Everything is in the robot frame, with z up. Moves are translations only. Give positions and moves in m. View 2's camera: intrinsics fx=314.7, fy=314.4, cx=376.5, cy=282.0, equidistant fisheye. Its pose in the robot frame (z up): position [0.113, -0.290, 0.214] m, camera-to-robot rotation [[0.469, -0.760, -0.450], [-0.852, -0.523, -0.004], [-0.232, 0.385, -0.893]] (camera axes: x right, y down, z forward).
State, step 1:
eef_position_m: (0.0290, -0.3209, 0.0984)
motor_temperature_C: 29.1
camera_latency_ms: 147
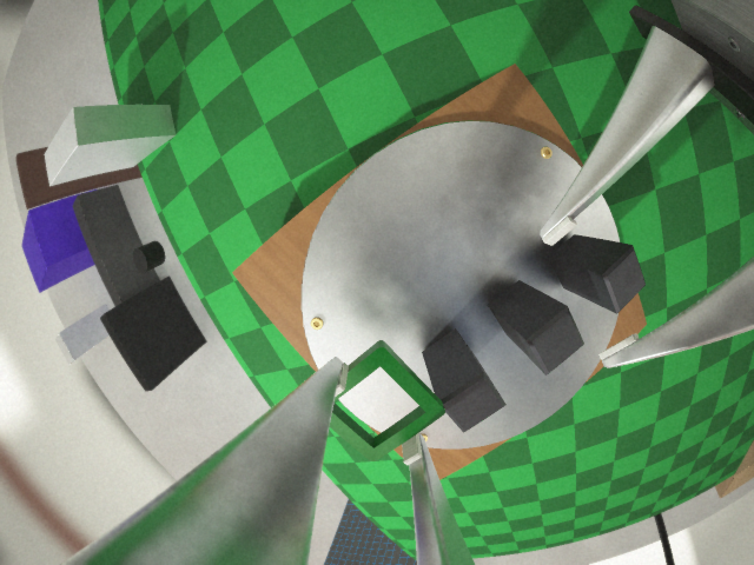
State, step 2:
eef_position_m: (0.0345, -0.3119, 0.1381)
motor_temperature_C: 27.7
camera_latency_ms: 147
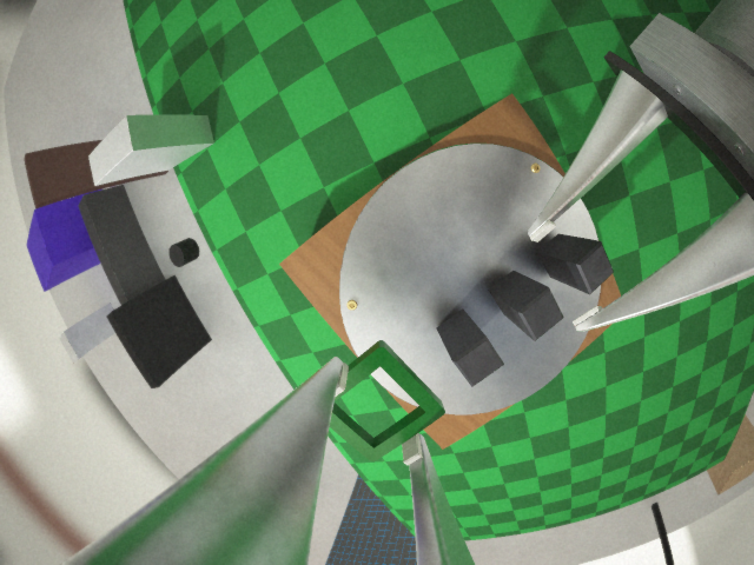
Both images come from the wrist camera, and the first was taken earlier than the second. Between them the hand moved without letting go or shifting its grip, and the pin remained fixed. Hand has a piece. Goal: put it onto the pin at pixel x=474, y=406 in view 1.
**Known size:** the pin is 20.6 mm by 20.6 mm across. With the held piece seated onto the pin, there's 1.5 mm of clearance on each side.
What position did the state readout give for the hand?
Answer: (0.0345, -0.3119, 0.1381)
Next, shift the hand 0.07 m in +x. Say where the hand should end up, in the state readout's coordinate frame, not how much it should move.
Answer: (0.1045, -0.3119, 0.1381)
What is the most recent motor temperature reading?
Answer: 27.7 C
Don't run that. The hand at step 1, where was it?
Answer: (0.0290, -0.3209, 0.0984)
